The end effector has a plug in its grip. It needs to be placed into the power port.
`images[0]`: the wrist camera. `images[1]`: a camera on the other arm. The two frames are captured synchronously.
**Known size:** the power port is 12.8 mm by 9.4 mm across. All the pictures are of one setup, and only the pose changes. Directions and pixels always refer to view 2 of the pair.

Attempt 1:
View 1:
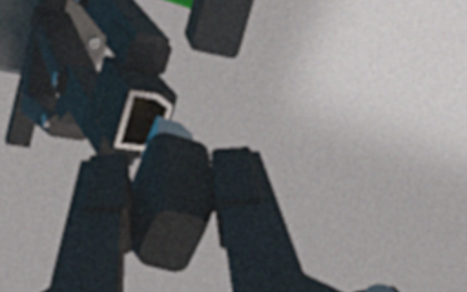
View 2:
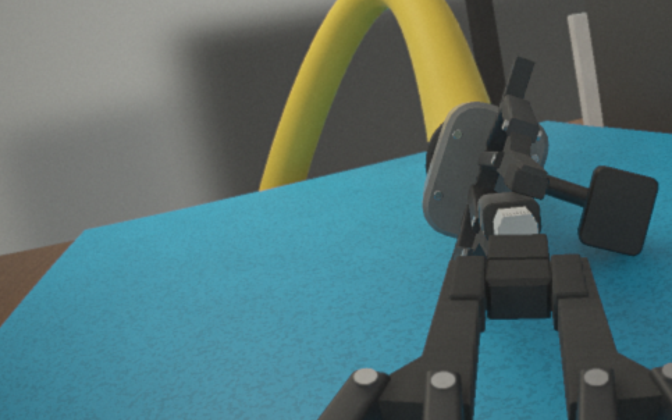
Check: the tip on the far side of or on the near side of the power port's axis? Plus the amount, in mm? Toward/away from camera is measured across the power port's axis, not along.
Near side, 2 mm
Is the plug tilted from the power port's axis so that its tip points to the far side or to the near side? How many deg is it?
Near side, 16.4°
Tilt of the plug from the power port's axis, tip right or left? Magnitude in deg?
Right, 8.8°
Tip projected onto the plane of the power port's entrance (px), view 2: (518, 248)
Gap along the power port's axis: 11 mm

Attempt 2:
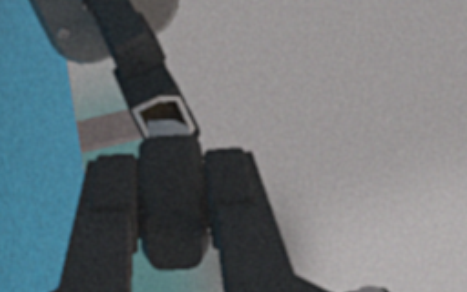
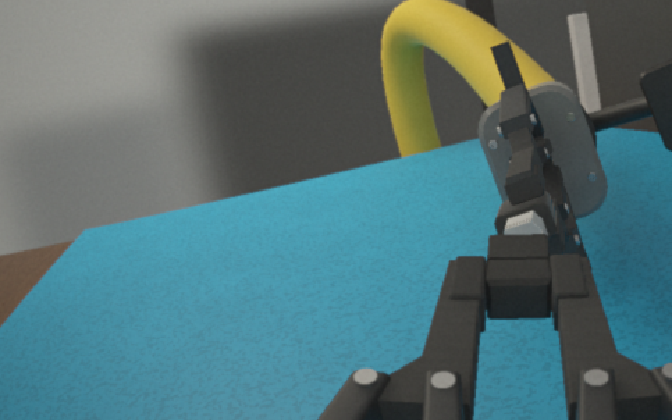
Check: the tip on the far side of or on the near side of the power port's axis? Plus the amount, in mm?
Far side, 1 mm
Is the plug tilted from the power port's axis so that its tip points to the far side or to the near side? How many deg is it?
Near side, 12.1°
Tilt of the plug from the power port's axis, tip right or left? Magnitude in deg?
Left, 4.1°
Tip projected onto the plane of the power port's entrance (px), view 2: (523, 257)
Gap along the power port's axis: 11 mm

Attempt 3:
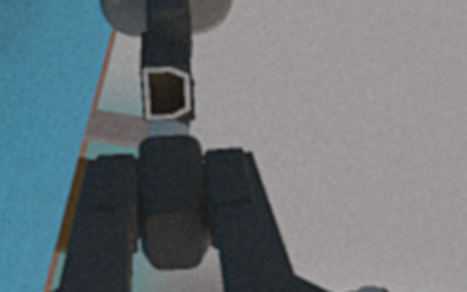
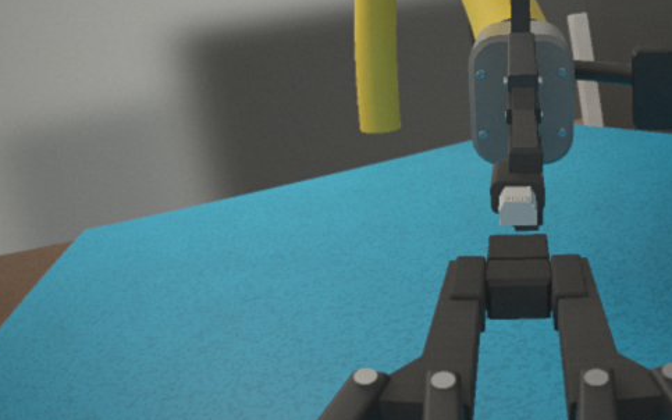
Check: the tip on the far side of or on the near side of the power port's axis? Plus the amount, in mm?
0 mm
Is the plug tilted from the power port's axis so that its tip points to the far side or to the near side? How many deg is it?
0.0°
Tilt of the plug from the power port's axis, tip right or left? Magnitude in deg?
0.0°
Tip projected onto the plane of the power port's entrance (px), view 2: (518, 253)
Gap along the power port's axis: 25 mm

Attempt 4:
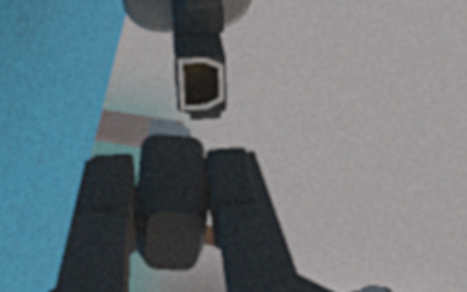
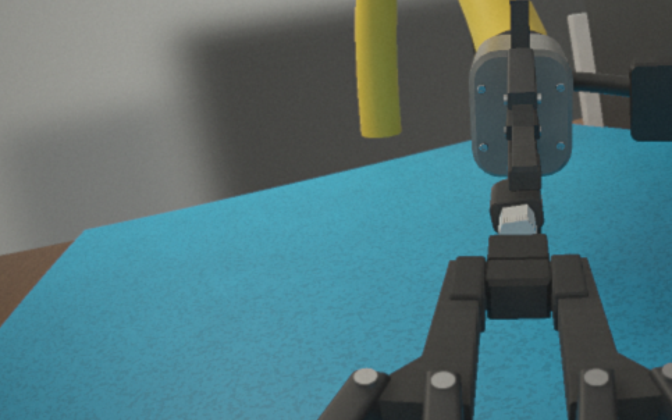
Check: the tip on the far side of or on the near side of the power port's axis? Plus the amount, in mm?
Far side, 9 mm
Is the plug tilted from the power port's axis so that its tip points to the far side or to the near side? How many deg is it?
Near side, 0.1°
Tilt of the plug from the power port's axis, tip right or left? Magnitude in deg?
0.0°
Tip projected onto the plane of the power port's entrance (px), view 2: (517, 279)
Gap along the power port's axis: 28 mm
